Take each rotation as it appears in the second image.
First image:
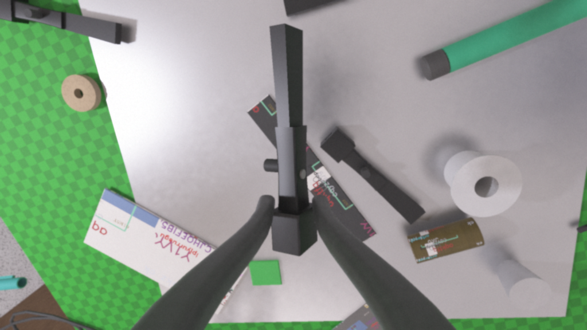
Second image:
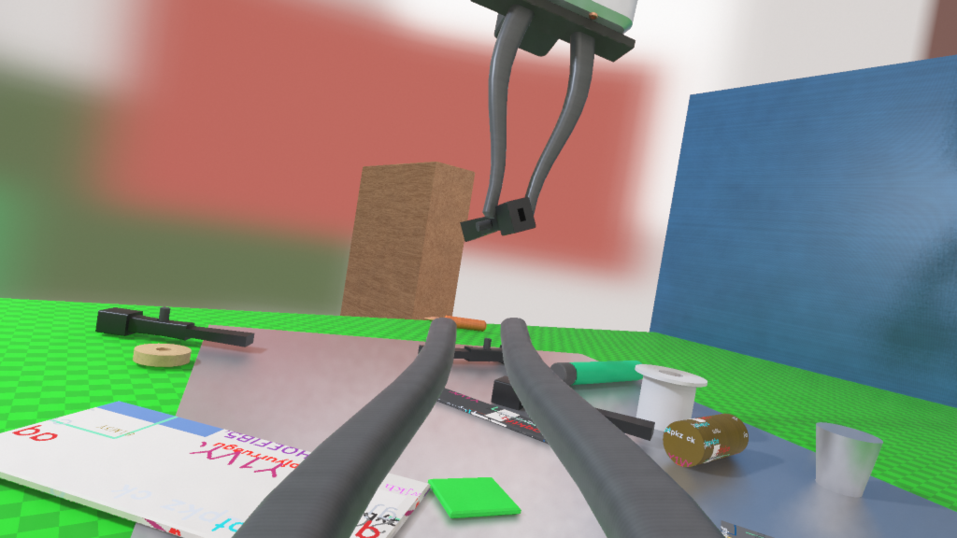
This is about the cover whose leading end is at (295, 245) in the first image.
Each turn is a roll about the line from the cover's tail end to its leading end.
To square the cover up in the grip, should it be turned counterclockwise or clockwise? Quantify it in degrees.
clockwise, 29°

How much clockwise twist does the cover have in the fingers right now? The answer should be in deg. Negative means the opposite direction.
-29
